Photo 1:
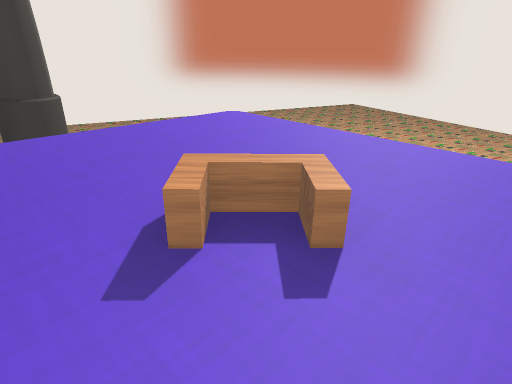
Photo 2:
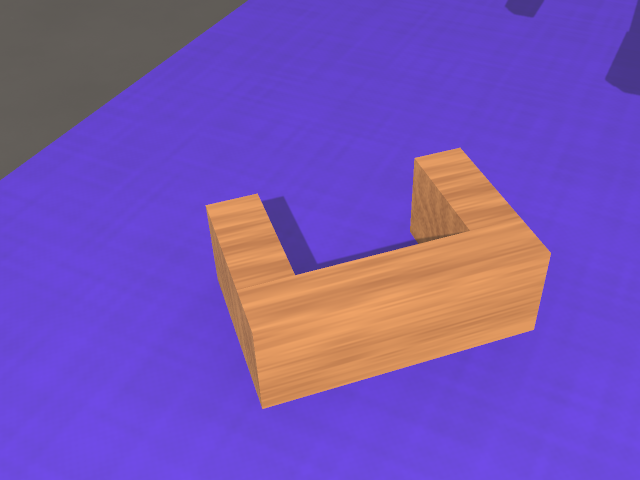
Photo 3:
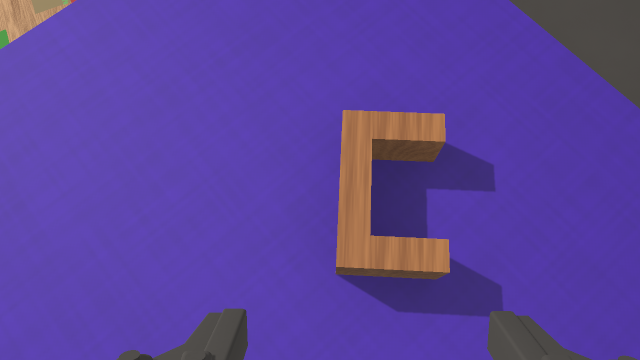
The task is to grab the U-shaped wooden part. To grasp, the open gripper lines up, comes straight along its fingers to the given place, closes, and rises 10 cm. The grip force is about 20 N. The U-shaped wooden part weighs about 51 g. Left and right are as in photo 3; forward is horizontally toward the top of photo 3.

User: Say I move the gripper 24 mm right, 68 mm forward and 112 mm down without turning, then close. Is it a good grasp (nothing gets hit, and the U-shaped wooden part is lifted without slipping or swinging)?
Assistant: Yes
